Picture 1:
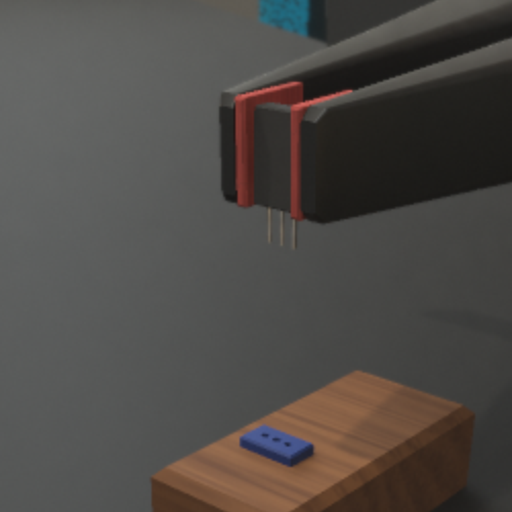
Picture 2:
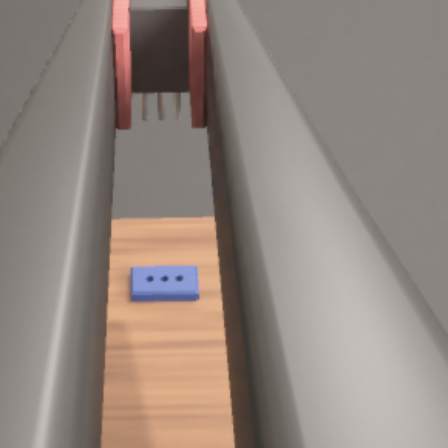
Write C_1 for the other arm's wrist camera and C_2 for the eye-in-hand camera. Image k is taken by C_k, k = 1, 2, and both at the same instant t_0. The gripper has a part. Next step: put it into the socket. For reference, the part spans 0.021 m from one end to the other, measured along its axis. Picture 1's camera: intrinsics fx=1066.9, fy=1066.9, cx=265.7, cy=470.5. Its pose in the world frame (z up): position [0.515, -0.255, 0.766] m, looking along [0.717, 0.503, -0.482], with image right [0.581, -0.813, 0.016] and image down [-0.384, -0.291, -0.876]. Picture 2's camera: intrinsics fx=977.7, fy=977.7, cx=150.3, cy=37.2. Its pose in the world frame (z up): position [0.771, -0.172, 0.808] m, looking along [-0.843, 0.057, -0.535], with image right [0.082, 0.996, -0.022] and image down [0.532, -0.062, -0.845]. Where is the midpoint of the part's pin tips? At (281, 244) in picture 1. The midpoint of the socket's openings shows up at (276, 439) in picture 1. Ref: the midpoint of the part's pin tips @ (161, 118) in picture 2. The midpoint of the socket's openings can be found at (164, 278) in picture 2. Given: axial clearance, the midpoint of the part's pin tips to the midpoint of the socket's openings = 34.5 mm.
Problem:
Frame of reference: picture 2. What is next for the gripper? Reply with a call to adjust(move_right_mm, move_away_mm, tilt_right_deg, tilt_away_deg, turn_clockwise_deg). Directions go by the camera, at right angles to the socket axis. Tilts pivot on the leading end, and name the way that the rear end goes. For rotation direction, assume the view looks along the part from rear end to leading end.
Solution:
adjust(0.0, 0.0, 0, 0, 0)
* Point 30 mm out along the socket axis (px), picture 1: (280, 272)
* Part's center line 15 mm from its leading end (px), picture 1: (283, 147)
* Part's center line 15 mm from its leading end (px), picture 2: (159, 36)
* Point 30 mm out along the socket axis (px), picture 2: (161, 141)
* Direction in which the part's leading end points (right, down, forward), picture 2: [0.02, 0.84, 0.53]
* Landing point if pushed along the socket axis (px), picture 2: (164, 278)
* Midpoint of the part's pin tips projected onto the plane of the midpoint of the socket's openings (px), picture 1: (276, 439)
